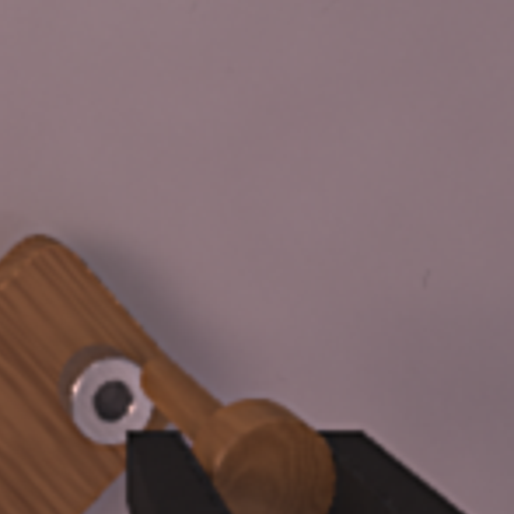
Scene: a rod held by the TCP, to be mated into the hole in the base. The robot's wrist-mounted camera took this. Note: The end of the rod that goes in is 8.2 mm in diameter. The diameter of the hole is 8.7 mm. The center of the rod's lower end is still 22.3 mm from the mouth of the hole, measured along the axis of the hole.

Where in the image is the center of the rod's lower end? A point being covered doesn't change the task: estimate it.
(158, 376)
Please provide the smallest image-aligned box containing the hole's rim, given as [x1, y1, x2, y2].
[93, 381, 133, 422]
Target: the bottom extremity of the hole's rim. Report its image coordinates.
(113, 422)
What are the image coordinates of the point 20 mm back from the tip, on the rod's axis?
(209, 425)
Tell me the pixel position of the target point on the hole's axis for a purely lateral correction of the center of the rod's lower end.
(157, 447)
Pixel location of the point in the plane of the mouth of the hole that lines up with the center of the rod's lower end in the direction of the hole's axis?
(114, 339)
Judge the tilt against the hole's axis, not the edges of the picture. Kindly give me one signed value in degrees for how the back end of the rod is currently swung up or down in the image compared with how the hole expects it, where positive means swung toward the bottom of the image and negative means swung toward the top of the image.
+3°
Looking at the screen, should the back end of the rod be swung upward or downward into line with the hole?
upward
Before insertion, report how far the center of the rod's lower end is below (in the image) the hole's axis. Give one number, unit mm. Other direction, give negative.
-13.0
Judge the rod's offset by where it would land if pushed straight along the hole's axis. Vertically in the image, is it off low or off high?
High
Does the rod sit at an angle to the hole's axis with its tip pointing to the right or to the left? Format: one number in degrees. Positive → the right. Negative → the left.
-1
